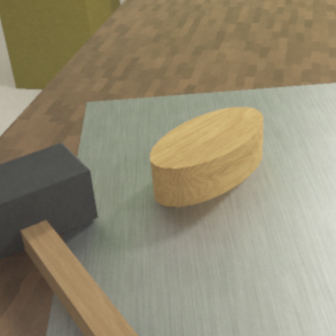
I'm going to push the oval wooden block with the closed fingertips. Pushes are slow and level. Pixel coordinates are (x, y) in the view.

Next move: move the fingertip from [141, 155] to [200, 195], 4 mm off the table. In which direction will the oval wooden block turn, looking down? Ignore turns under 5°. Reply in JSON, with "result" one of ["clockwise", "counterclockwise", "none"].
{"result": "counterclockwise"}
